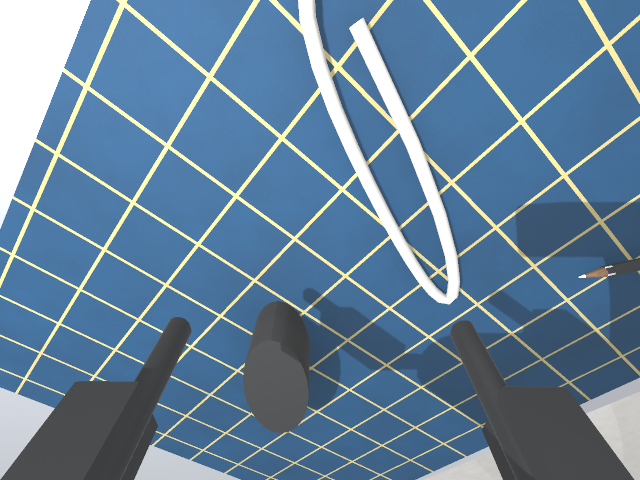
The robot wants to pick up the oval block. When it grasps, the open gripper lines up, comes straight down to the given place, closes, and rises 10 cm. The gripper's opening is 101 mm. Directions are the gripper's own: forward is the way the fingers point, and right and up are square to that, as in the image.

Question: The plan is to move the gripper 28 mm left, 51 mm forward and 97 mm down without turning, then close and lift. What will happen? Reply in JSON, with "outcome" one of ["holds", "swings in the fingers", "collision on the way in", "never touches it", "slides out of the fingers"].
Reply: {"outcome": "holds"}

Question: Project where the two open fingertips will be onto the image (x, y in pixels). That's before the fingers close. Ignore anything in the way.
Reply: (206, 371) and (352, 373)

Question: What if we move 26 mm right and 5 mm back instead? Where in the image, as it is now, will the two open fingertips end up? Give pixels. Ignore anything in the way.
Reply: (255, 333) and (521, 336)

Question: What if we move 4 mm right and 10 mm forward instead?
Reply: (210, 305) and (449, 308)

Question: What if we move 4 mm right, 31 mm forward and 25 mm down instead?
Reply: (231, 315) and (426, 317)
